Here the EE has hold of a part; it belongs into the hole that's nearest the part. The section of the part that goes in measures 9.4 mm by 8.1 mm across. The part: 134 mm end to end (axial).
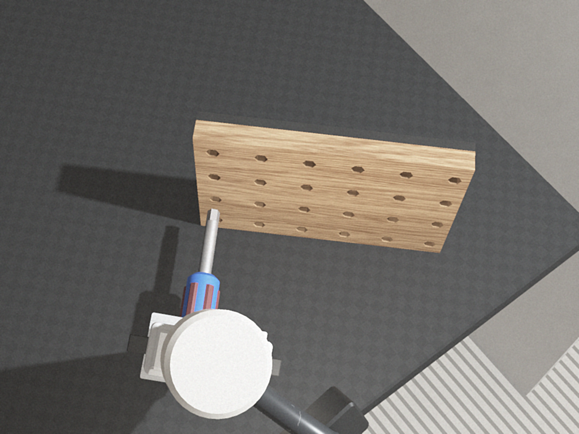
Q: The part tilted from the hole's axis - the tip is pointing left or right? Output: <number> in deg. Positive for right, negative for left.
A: -1
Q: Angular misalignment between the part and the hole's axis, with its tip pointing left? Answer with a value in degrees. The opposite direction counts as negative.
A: +1
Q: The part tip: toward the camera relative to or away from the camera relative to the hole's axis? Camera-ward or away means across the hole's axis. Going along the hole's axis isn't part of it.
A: Away
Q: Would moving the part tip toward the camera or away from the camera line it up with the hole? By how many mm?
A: Toward, 4 mm
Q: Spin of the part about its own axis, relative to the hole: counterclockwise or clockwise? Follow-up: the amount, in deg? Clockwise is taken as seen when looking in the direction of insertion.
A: Unclear from this view: probably between 38° clockwise and 0°. I'd look again from closer, or from another side.
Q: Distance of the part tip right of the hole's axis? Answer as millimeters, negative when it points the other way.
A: 0
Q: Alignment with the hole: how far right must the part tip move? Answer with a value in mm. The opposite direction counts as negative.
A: 0
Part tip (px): (213, 211)
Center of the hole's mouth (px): (215, 199)
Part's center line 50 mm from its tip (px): (204, 271)
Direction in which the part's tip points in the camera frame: [0.09, -0.88, 0.47]
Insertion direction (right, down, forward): [0.11, -0.87, 0.47]
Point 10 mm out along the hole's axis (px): (213, 210)
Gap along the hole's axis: 8 mm
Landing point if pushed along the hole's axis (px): (215, 202)
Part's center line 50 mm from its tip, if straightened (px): (203, 271)
